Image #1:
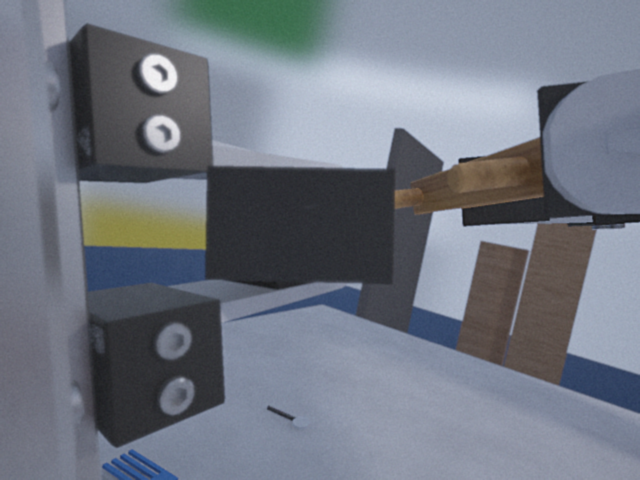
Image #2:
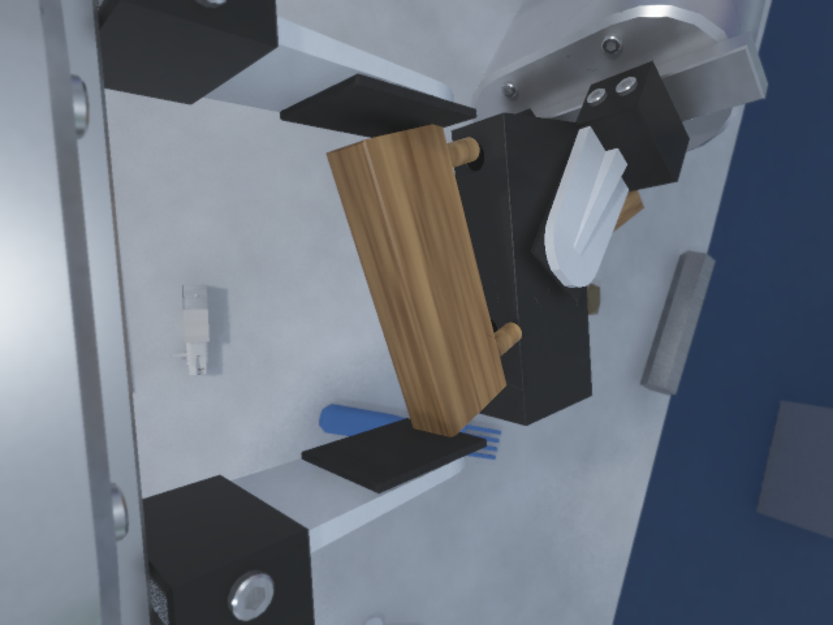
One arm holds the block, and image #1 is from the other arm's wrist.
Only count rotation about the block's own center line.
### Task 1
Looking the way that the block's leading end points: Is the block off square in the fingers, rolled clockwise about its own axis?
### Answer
No

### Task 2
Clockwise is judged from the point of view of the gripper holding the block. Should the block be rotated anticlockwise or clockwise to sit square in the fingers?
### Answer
Clockwise

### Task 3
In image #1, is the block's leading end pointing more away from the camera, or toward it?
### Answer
Toward

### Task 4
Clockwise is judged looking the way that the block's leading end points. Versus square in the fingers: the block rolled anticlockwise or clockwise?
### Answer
Anticlockwise
